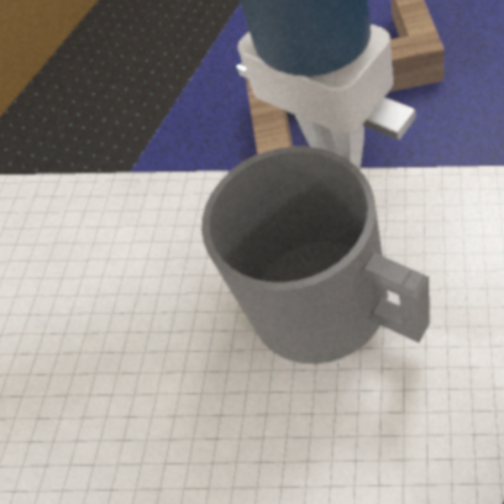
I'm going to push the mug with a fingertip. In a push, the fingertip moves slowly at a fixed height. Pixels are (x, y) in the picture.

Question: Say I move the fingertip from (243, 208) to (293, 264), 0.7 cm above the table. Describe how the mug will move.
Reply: It slides along with almost no turn.
